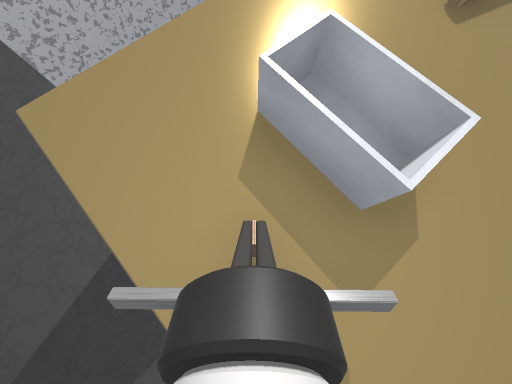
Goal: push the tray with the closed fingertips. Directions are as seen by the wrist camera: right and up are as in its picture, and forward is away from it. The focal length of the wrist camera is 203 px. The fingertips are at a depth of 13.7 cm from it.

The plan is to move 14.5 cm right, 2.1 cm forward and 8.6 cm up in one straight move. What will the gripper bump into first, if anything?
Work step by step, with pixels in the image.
Path of the gripper's tip: (254, 226) to (440, 110)
Height above the table: 1.0 cm to 1.6 cm
After 6.3 cm, a finger hits the tray at (341, 174).
Answer: The tray
